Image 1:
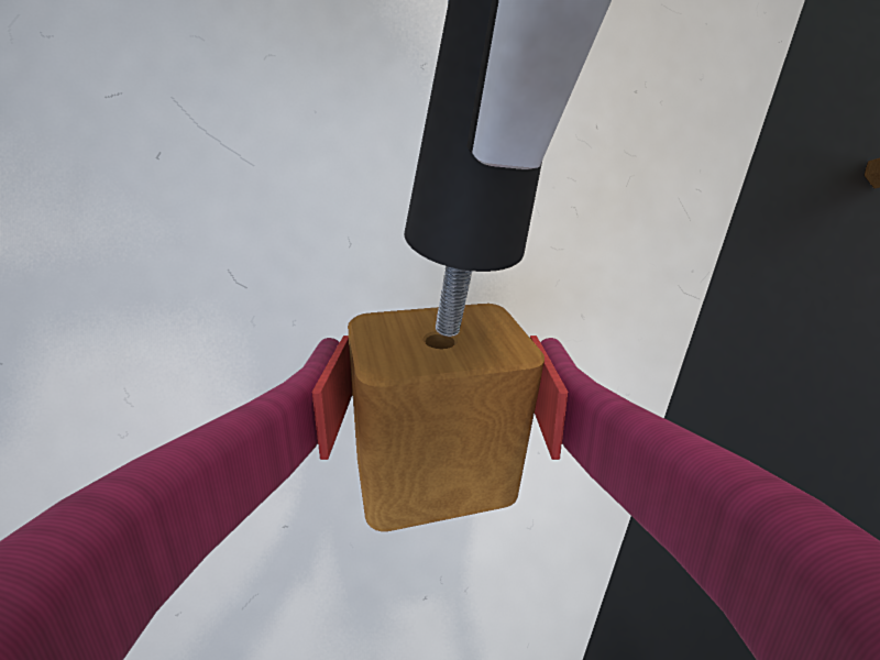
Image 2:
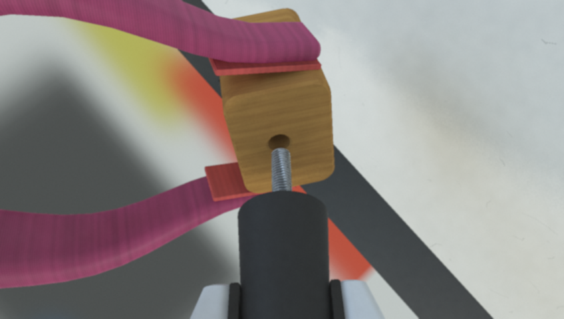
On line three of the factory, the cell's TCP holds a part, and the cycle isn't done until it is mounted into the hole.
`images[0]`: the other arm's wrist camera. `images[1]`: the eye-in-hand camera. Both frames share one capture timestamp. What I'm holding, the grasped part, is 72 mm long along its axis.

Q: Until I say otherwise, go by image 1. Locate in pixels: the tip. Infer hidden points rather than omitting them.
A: [447, 329]
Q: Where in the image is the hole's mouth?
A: [440, 339]
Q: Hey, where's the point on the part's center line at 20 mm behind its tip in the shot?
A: [461, 254]
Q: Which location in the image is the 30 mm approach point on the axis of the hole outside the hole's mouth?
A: [446, 215]
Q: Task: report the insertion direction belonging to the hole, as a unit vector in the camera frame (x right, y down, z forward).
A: [-0.04, 0.86, 0.50]
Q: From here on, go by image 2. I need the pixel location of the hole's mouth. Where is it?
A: [279, 144]
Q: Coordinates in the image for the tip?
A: [280, 153]
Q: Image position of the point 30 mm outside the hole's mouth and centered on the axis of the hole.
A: [297, 220]
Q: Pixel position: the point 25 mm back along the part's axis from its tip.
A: [283, 222]
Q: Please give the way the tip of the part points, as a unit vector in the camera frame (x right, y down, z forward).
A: [-0.03, -0.76, 0.65]
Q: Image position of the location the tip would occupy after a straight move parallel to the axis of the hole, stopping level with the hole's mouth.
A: [279, 147]
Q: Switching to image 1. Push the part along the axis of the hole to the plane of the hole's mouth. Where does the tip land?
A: [446, 339]
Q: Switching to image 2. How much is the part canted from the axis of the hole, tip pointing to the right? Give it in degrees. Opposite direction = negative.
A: 9
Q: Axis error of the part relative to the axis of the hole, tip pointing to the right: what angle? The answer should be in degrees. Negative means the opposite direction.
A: 9
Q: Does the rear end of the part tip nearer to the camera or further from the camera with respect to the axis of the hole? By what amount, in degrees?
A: 3° further
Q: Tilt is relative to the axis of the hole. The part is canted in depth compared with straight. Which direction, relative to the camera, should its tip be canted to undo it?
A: Away from the camera
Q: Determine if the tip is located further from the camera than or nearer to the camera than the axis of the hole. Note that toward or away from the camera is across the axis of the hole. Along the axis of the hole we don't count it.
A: Further
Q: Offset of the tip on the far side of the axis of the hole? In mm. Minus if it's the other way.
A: 2
